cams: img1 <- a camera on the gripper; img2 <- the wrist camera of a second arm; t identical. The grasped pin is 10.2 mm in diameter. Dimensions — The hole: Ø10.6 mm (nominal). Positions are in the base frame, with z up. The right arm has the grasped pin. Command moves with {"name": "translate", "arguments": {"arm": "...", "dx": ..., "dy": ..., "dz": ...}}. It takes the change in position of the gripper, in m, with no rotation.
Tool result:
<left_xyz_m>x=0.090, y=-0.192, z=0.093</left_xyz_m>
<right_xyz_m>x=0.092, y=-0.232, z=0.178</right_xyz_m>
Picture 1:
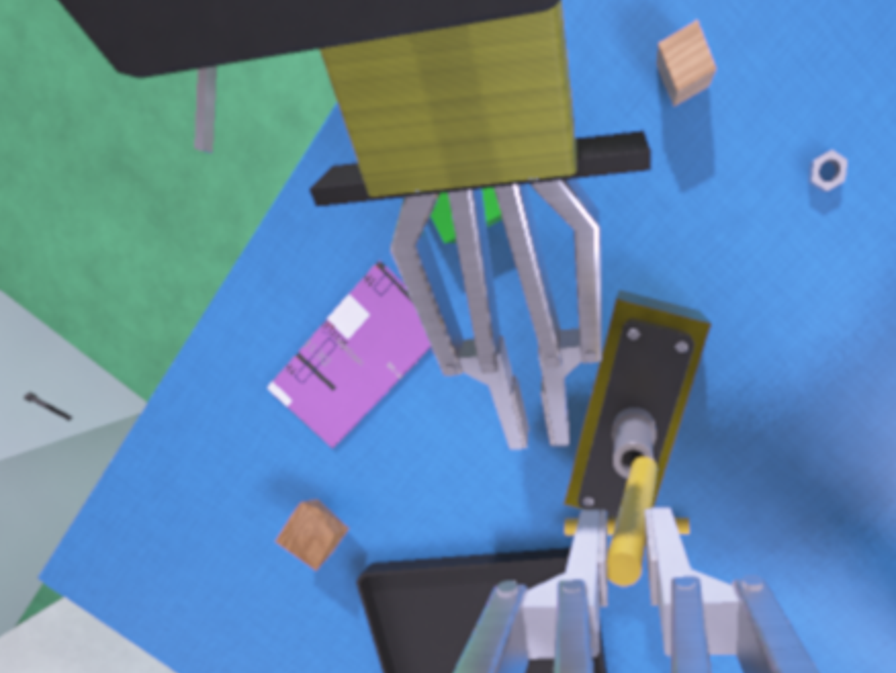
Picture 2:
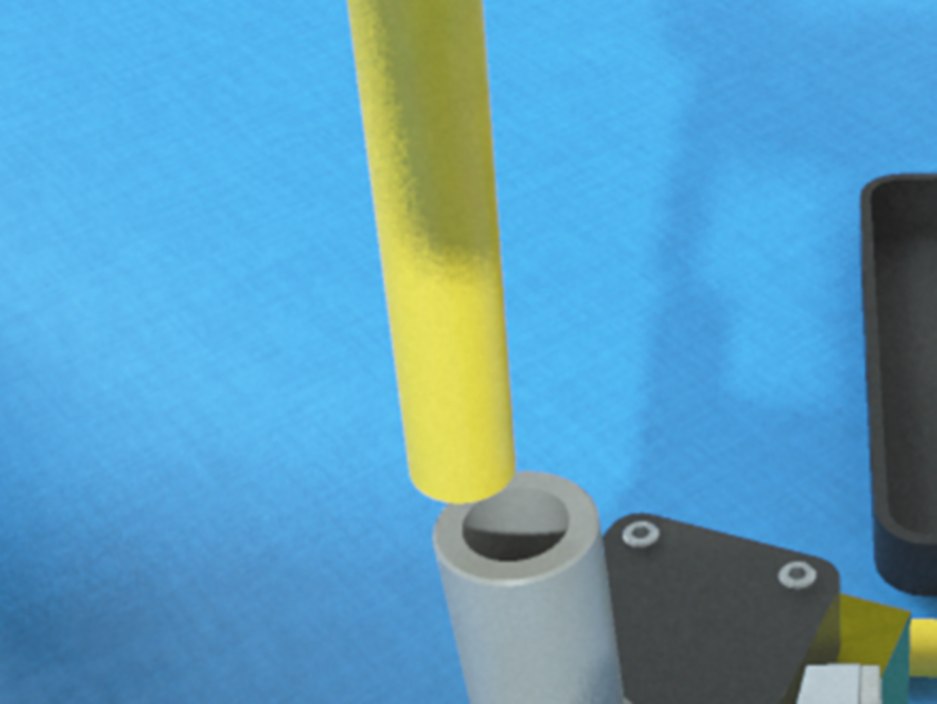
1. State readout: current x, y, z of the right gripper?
x=0.092, y=-0.232, z=0.178
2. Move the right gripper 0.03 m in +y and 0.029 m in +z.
{"name": "translate", "arguments": {"arm": "right", "dx": 0.000, "dy": 0.030, "dz": 0.029}}
